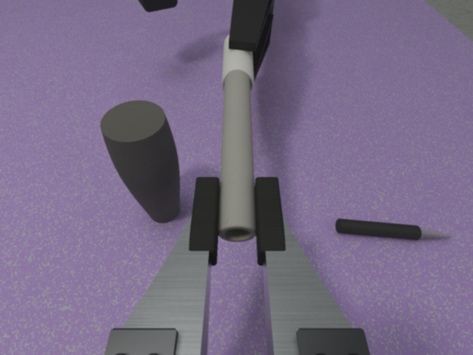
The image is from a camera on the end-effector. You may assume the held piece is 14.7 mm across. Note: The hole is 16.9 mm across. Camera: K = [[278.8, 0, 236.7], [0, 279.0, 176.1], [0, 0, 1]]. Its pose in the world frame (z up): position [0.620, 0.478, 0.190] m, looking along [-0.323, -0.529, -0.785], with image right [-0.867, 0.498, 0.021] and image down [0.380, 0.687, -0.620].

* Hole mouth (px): (237, 85)
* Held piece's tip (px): (237, 80)
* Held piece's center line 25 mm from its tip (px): (237, 110)
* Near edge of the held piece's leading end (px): (237, 69)
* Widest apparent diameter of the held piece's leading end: 25 px
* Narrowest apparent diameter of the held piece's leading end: 22 px
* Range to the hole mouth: 17.4 cm
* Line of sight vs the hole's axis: 35.9°
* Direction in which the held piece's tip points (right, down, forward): [0.00, -0.81, 0.58]
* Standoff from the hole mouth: 0.16 cm
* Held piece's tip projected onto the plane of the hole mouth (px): (237, 79)
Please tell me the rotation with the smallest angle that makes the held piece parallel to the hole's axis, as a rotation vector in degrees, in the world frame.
[0, 0, 0]
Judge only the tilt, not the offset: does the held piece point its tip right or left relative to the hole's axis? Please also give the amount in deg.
0.1° left
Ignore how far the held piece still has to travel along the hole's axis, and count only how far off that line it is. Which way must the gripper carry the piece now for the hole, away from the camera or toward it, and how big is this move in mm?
Away from the camera, 4.2 mm.
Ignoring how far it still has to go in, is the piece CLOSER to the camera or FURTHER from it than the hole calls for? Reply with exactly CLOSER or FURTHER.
CLOSER
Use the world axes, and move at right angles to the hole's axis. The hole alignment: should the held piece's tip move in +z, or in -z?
-z
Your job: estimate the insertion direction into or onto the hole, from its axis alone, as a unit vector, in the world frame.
[-0.50, -0.87, 0.04]
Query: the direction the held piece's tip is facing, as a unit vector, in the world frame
[-0.50, -0.87, 0.04]
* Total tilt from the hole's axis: 0.3°
